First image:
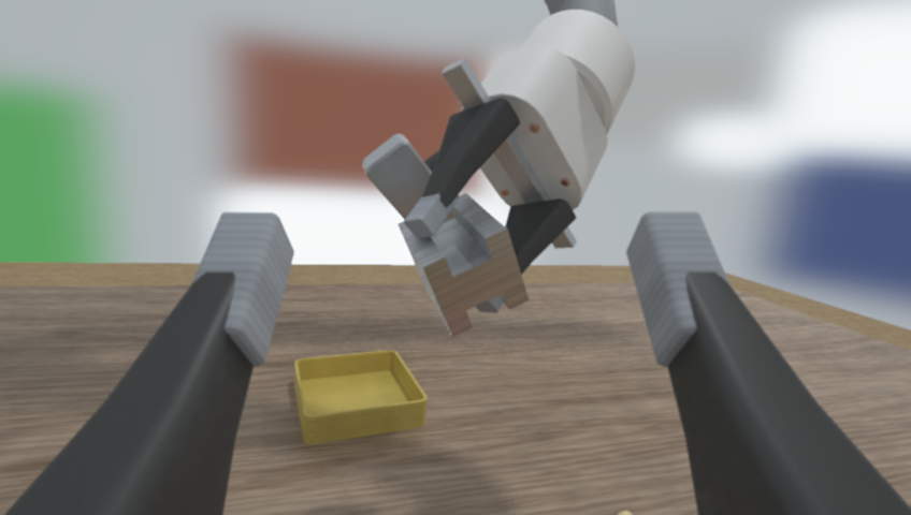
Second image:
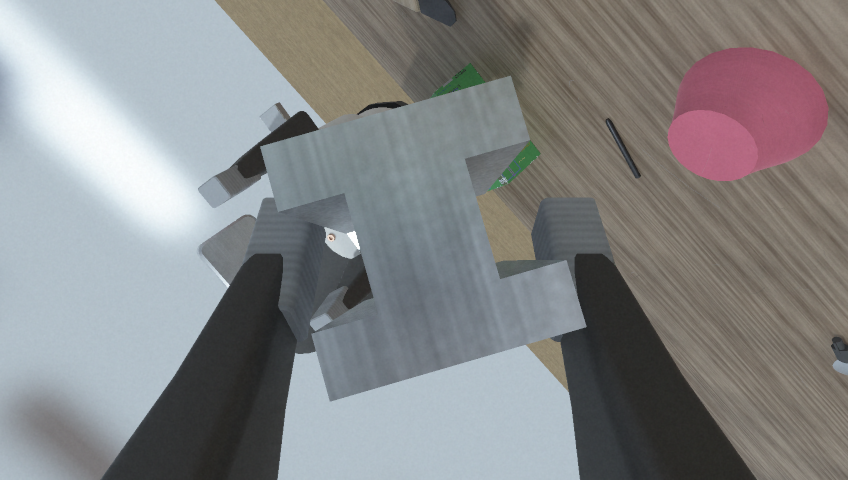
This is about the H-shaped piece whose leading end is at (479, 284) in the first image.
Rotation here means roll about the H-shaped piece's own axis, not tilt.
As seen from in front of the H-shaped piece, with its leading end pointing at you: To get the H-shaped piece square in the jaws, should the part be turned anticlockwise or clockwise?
Anticlockwise

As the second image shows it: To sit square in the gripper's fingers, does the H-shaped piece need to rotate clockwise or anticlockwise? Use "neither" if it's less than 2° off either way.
Clockwise

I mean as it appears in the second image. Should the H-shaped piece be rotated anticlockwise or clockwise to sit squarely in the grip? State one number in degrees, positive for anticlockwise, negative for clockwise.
-16
